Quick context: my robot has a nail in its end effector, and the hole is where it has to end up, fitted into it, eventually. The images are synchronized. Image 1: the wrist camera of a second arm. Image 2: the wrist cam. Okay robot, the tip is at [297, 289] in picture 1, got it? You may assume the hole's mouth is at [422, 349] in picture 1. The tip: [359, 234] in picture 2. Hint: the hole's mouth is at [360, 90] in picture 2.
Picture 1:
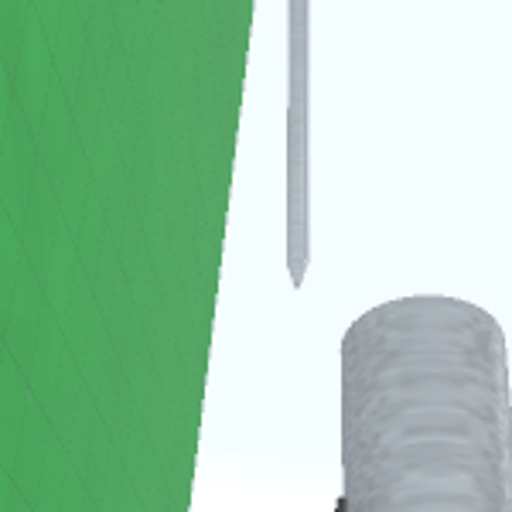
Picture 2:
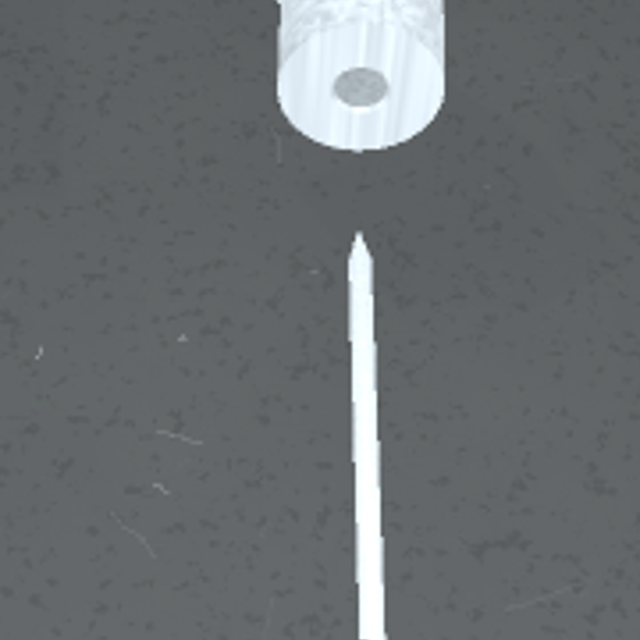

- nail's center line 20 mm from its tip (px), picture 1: [297, 127]
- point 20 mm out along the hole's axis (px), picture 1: [414, 186]
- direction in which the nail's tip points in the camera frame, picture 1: [0.00, 0.88, -0.48]
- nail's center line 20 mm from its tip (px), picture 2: [365, 416]
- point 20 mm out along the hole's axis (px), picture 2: [358, 275]
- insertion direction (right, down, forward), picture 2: [0.03, -0.92, 0.39]
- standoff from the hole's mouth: 6.4 mm
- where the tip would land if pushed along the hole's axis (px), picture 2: [359, 179]
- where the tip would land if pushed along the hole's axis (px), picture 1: [296, 344]
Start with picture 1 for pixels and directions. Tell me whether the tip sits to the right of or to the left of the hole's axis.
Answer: left
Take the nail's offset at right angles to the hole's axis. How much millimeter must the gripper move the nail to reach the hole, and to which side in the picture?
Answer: 11.2 mm to the right
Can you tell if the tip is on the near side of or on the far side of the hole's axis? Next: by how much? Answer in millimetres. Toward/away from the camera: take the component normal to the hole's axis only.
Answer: 1.2 mm to the near side
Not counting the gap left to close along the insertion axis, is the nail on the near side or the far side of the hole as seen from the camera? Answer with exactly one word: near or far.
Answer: near
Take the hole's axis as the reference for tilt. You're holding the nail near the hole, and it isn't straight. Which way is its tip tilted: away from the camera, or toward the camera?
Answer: away
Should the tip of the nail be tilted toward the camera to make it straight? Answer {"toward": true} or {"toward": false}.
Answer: {"toward": true}
